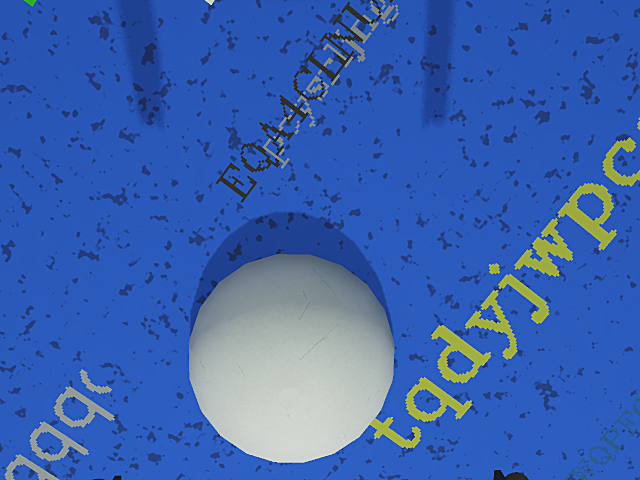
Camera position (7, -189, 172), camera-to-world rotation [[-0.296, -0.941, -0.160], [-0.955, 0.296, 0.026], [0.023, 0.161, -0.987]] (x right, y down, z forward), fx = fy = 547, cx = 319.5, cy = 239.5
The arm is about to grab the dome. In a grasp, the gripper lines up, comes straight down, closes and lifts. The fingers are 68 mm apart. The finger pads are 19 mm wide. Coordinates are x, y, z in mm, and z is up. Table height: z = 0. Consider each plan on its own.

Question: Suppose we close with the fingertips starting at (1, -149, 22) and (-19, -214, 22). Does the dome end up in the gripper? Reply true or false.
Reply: false

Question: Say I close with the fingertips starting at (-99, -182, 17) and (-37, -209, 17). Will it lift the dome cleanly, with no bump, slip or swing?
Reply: No.
